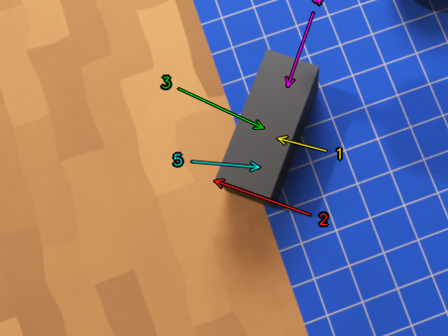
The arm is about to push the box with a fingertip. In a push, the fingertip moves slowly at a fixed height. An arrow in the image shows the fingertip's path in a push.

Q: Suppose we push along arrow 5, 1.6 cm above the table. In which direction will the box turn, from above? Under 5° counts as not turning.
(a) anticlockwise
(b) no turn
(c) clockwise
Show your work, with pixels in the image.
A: The push goes from [191, 161] to [259, 167].
In the image, it goes mostly right.
The center of mass is at [270, 131].
The push's line passes below the center of mass.
Pushing right, below the center of mass, turns it counterclockwise.
Answer: a
